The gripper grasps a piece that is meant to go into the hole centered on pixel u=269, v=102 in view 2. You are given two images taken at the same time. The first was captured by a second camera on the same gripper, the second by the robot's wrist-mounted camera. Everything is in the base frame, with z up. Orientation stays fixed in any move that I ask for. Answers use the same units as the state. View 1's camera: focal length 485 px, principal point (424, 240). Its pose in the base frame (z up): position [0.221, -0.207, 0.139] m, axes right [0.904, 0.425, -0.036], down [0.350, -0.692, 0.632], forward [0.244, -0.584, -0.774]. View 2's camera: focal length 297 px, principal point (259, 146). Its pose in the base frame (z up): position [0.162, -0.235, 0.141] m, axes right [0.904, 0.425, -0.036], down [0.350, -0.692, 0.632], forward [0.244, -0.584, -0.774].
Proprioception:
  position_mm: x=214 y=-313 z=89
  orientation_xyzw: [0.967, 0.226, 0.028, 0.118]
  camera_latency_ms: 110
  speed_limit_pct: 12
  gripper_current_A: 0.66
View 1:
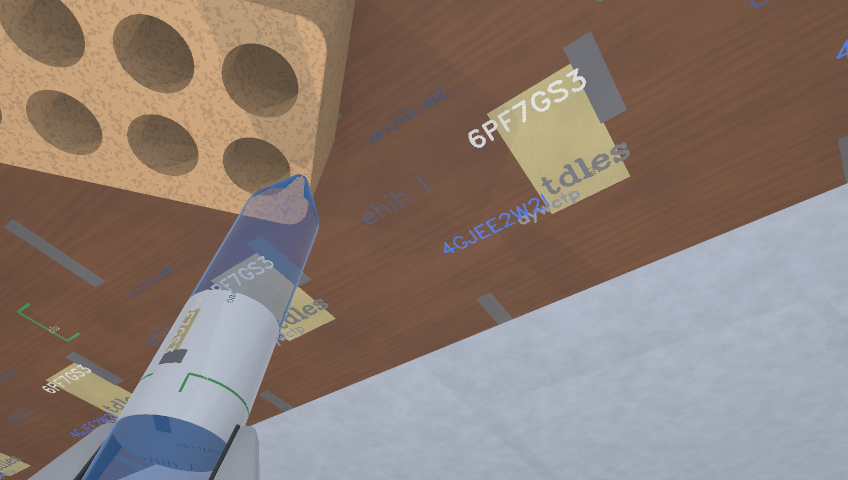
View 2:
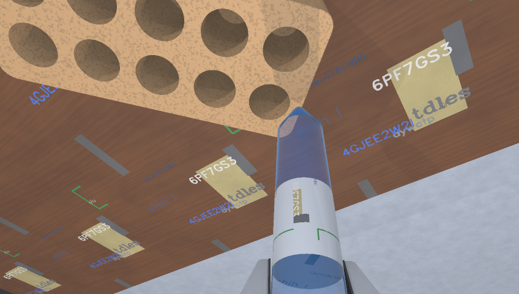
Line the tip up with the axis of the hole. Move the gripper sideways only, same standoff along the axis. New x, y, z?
x=198 y=-319 z=89

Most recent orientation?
[0.967, 0.226, 0.028, 0.118]

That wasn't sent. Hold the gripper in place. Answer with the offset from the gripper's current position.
x=0 y=0 z=0
